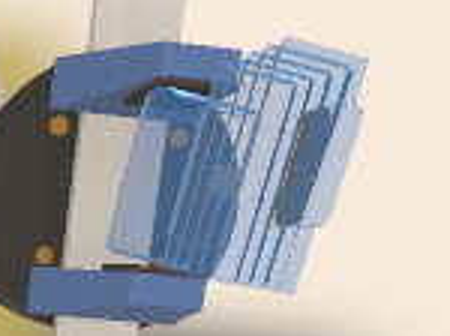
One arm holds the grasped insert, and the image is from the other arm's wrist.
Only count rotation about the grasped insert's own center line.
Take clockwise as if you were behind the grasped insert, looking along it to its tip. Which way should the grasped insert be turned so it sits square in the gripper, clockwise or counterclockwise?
clockwise
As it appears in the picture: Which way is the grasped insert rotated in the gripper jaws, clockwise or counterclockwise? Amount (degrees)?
clockwise, 8 deg
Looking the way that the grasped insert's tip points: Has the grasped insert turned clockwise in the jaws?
no
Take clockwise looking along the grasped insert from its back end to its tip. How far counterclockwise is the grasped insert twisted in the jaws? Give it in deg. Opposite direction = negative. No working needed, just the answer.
8
